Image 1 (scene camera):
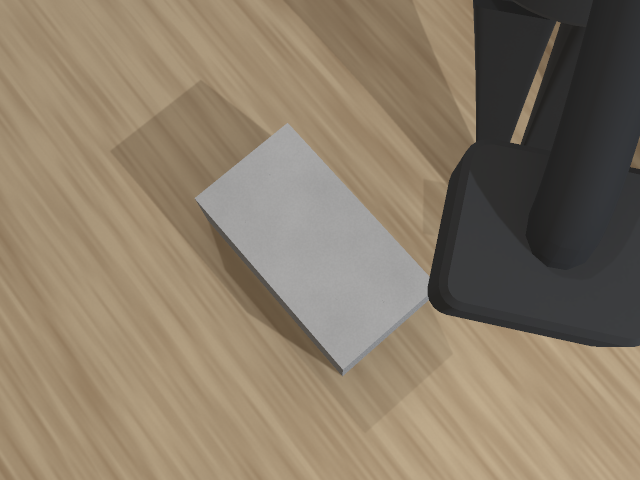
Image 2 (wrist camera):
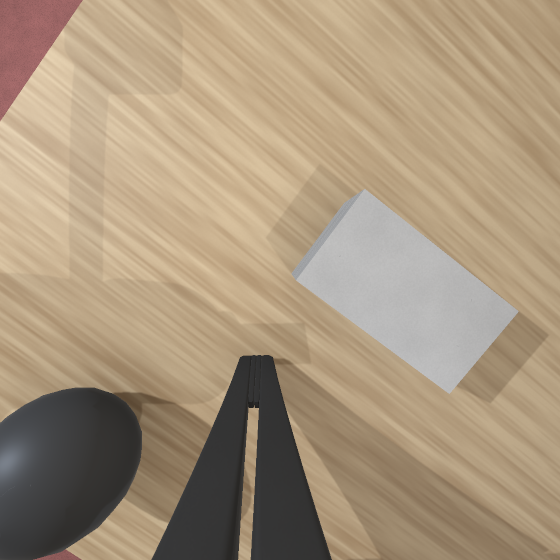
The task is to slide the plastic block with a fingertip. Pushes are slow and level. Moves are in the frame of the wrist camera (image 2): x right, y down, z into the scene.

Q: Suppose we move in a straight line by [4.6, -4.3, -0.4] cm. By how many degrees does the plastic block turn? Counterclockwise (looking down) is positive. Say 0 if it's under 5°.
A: -18

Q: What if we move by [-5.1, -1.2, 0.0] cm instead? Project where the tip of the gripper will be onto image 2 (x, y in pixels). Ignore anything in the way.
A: [160, 334]

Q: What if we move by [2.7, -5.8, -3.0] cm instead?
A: [315, 238]
